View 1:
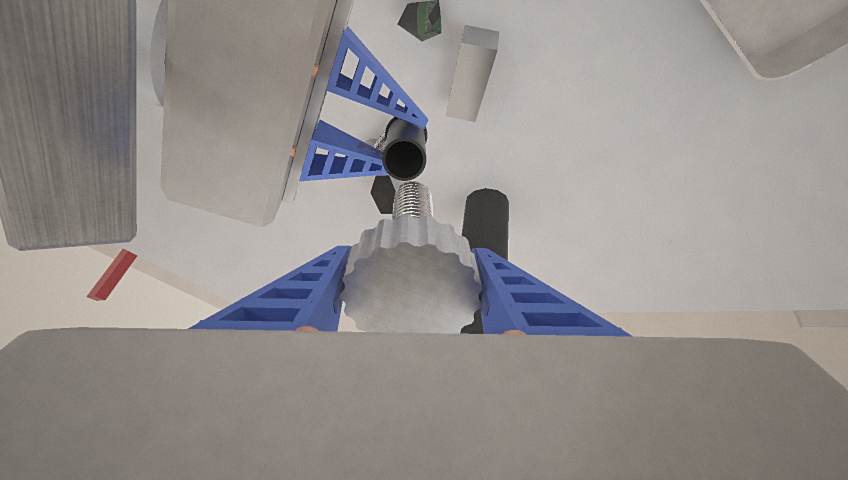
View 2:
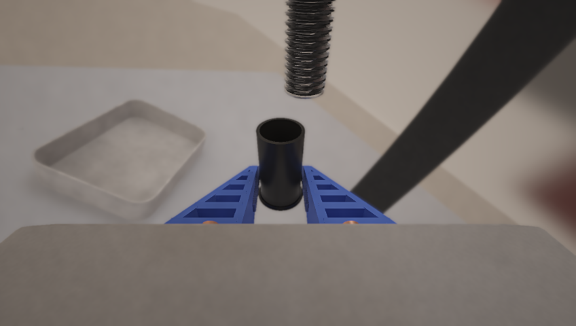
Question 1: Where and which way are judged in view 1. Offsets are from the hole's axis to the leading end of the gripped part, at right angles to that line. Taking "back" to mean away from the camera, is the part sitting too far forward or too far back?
too far back
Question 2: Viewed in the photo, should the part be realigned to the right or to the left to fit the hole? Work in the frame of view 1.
Left
